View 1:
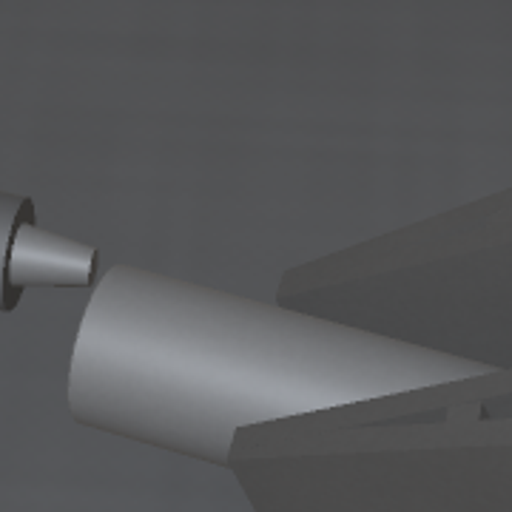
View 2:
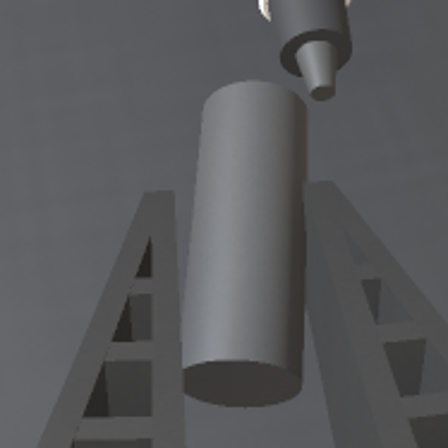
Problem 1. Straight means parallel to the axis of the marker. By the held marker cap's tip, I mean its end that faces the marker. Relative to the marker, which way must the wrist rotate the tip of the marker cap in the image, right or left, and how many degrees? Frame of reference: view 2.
Left, 7.5 degrees
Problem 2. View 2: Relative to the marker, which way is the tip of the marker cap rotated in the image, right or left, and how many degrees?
Right, 7.5 degrees
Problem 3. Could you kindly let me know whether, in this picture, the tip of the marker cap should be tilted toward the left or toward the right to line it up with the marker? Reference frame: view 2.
The tip should be tilted toward the left.
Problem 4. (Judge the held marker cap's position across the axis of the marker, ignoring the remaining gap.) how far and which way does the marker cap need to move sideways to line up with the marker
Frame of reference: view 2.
11.0 mm right
